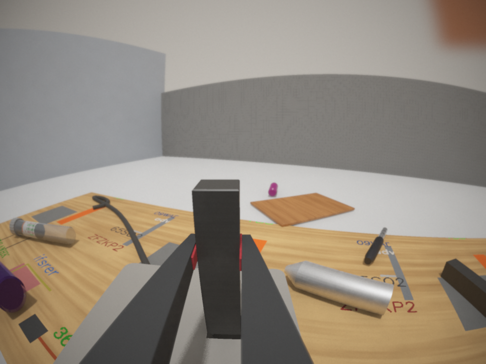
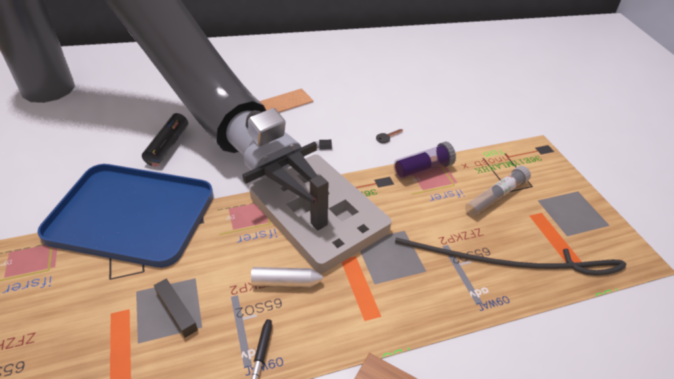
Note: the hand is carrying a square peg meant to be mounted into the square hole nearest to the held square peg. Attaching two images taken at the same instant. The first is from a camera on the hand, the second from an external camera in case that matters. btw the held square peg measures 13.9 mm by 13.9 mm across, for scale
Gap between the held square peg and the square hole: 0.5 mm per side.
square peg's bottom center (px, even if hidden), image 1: [224, 323]
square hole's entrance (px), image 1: [224, 326]
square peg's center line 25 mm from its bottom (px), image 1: [222, 281]
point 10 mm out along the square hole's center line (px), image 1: [223, 312]
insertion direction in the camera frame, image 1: [0.00, 0.97, 0.23]
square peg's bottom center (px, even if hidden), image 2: [319, 222]
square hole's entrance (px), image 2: [319, 223]
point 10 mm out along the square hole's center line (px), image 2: [319, 217]
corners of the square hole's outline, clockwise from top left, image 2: [309, 222], [320, 216], [328, 224], [317, 230]
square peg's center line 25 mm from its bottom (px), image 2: [319, 207]
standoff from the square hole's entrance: 2.0 mm
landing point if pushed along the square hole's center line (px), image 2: [319, 224]
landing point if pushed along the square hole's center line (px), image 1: [225, 326]
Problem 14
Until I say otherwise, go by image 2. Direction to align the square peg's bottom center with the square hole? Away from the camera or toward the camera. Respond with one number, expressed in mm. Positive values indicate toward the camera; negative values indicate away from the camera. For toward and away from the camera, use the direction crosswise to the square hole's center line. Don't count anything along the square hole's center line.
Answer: -0.4
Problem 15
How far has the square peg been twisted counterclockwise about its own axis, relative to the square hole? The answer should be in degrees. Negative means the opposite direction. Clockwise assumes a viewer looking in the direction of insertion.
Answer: 0
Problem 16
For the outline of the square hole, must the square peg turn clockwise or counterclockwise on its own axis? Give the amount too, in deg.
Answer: 0 degrees
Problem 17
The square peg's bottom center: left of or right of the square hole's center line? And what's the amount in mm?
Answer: 0.1 mm right
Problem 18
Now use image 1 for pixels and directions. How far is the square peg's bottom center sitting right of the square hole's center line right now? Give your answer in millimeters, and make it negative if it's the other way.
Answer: 0.2
